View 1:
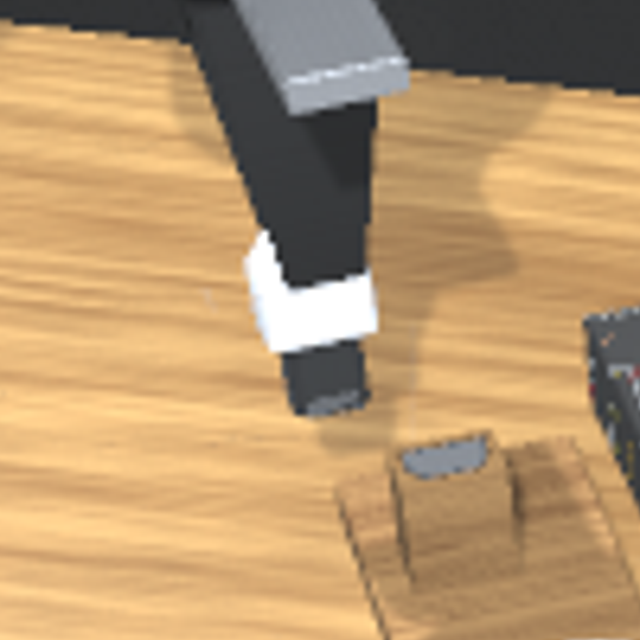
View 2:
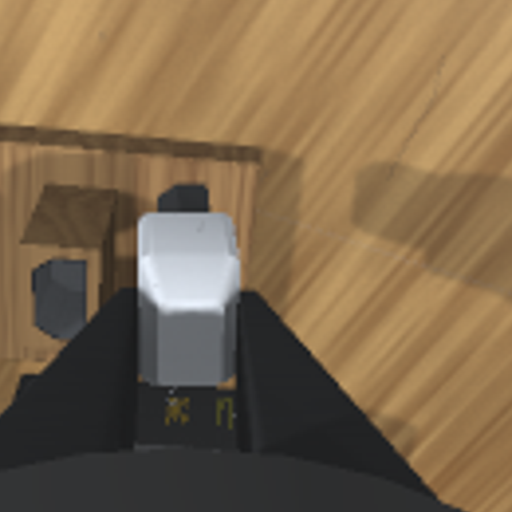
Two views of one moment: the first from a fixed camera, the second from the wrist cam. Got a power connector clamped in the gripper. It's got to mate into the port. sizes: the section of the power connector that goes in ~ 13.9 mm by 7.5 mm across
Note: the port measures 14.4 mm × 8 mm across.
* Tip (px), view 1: (331, 404)
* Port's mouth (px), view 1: (446, 459)
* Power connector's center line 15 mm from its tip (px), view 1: (319, 332)
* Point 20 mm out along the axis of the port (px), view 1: (435, 369)
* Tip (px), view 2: (181, 225)
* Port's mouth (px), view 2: (59, 299)
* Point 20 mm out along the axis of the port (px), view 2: (37, 366)
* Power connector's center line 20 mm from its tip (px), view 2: (186, 287)
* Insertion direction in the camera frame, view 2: [0.02, -0.53, 0.85]
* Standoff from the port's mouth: 2.1 mm
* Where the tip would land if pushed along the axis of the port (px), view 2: (182, 219)
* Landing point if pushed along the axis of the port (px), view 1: (332, 413)

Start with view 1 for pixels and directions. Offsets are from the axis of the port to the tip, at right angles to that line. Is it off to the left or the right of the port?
left

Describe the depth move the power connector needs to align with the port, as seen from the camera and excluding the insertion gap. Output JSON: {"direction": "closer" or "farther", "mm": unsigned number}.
{"direction": "closer", "mm": 16.7}

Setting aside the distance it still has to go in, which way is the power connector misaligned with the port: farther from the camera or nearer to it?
Farther

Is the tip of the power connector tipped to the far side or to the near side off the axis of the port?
Near side

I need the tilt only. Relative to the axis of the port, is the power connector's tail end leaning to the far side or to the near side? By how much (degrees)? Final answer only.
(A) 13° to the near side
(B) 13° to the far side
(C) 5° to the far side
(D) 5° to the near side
C

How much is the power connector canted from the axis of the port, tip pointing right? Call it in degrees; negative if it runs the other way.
1

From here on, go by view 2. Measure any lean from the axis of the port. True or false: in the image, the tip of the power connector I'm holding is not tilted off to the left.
False

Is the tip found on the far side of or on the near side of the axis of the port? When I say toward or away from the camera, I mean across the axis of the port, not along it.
Near side

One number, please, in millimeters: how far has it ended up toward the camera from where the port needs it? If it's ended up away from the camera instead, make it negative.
+19.5 mm
